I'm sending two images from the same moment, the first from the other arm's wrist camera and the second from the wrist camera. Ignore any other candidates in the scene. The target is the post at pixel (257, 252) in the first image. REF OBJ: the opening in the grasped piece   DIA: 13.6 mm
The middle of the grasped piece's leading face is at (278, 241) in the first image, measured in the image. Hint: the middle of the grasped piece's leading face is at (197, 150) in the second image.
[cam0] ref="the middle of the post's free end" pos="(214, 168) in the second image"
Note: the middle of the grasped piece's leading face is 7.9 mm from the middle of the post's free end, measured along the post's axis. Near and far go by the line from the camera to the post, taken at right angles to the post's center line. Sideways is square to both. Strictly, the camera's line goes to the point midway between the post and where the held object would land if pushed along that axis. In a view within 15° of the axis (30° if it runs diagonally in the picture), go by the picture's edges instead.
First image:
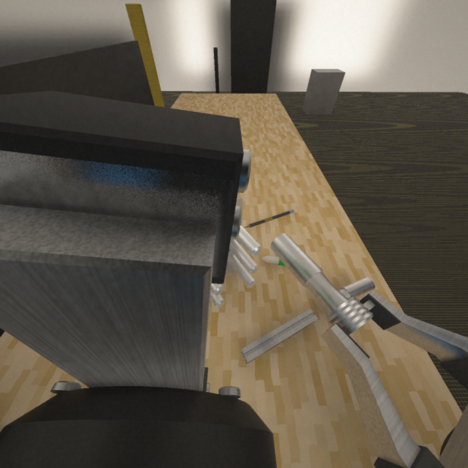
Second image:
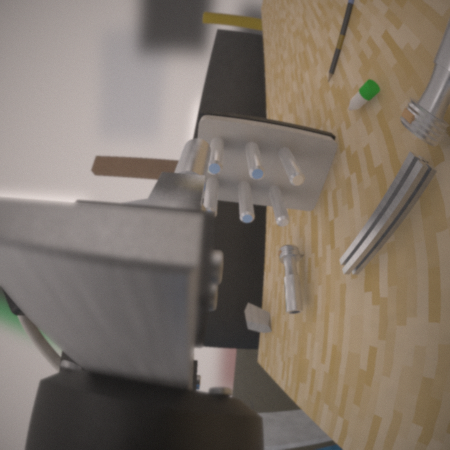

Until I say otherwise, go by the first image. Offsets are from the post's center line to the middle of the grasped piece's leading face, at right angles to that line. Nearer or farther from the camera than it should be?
nearer
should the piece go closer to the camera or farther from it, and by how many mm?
farther from the camera, 2.7 mm
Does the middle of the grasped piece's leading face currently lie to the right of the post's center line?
yes
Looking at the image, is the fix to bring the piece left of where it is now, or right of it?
The fix is to bring it left.
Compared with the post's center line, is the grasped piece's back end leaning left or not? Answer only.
yes
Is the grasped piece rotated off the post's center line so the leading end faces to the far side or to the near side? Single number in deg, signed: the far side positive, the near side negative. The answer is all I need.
2.4
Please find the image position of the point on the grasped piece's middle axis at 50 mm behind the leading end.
(318, 284)
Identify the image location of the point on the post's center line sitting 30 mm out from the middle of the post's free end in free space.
(278, 275)
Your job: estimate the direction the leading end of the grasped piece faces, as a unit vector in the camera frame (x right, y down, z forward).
[-0.48, -0.65, 0.58]
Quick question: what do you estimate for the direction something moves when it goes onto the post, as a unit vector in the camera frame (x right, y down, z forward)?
[-0.55, -0.62, 0.56]
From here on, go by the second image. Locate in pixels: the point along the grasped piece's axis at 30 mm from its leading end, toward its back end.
(191, 172)
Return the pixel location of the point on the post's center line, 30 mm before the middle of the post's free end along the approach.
(212, 188)
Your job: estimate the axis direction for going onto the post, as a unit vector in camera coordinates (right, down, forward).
[0.01, -0.64, 0.77]
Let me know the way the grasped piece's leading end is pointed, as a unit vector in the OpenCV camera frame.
[0.02, -0.70, 0.72]
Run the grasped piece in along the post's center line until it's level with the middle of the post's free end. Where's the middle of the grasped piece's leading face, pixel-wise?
(198, 146)
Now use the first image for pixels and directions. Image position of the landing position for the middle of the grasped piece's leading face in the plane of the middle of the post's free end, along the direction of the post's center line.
(273, 236)
